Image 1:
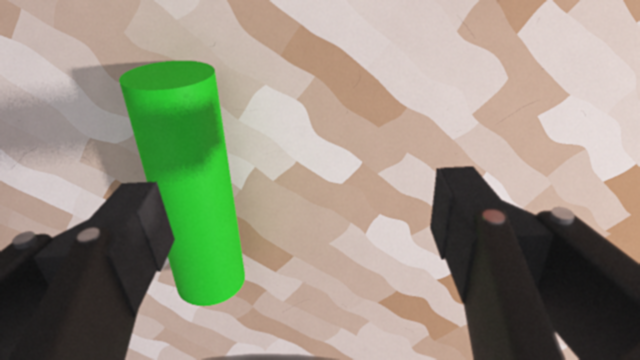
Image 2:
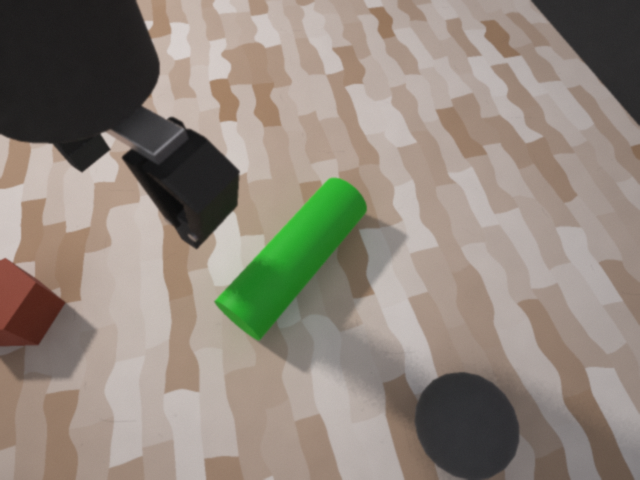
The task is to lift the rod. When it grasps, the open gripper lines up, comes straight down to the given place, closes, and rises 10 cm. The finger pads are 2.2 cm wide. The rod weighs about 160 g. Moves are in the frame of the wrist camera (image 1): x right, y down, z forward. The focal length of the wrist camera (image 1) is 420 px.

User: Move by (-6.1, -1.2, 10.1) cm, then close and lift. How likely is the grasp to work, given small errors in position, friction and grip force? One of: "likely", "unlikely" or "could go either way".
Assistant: likely
